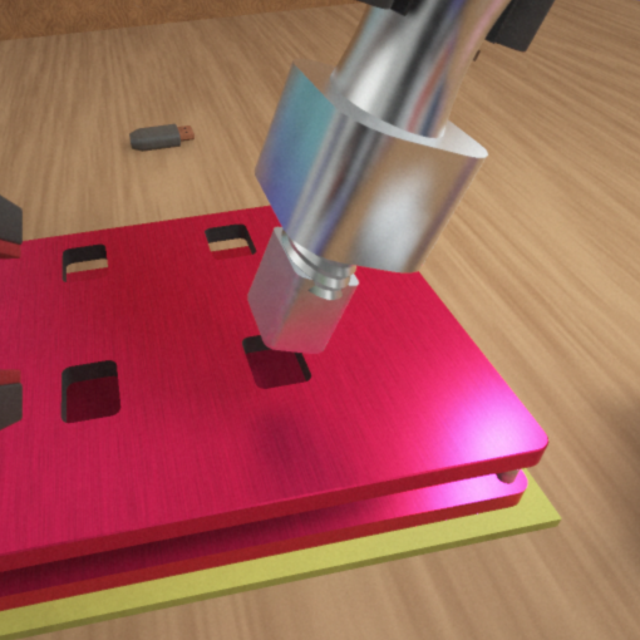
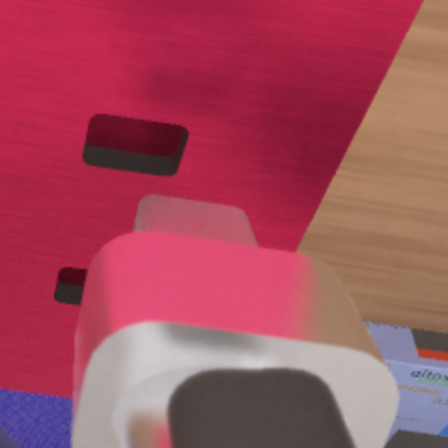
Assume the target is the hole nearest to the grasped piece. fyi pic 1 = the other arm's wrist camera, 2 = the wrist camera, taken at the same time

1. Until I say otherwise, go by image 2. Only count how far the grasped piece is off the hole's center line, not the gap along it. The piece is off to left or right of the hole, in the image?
Right

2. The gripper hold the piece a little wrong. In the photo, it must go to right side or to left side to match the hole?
Left side

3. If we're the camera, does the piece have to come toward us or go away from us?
toward us

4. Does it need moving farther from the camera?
No.

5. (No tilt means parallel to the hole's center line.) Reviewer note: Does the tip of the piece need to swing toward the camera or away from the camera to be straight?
The tip needs to swing 20° toward the camera.

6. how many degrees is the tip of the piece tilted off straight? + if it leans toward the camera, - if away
-20°

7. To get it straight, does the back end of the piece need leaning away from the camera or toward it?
Away from the camera

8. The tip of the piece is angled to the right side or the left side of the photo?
It is angled to the left side.

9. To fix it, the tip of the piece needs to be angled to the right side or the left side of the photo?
It needs to be angled to the right side.

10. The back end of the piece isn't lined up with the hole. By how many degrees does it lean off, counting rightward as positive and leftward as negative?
+4°
